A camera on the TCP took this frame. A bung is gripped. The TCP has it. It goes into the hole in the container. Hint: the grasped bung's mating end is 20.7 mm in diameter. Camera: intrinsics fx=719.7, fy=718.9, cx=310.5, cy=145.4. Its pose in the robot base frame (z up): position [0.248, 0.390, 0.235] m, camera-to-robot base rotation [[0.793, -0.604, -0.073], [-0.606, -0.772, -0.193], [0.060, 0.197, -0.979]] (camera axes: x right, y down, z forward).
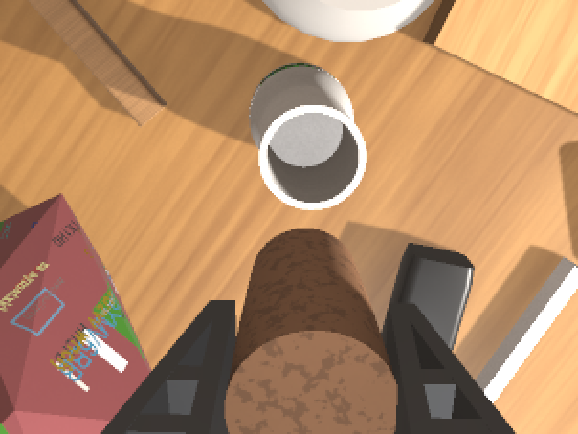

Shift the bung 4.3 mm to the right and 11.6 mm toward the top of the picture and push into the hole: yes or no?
No. Swing the bung's rear end 4° toward the top of the picture, pivoting on its tip. Then make that move, and push it straight in.
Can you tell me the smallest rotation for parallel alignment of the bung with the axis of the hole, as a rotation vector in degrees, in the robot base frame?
[-2, 3, 0]
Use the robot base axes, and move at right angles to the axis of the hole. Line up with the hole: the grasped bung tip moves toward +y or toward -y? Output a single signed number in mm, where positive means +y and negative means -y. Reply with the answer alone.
+6.6
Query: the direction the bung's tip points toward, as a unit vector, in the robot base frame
[0.06, 0.04, -1.00]
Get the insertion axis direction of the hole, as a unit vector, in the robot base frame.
[0.00, 0.00, -1.00]
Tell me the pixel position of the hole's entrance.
x=312, y=158
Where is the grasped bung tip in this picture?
x=304, y=277
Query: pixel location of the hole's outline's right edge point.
x=359, y=157
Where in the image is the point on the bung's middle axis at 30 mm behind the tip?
x=310, y=374
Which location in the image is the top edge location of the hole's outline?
x=313, y=112
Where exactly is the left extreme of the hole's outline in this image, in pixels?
x=266, y=158
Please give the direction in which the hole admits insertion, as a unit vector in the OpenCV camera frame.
[-0.06, -0.20, 0.98]
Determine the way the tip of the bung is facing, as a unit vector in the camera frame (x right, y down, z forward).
[-0.04, -0.26, 0.96]
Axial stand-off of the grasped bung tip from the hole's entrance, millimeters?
Hard to tell from nearly end-on: about 34 to 52 mm. A look from the side would help.
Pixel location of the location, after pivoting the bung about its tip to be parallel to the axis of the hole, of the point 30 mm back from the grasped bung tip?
x=315, y=361
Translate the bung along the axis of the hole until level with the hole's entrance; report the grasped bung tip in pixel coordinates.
x=294, y=206
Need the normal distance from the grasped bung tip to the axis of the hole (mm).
12.4 mm
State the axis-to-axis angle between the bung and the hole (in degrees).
4°
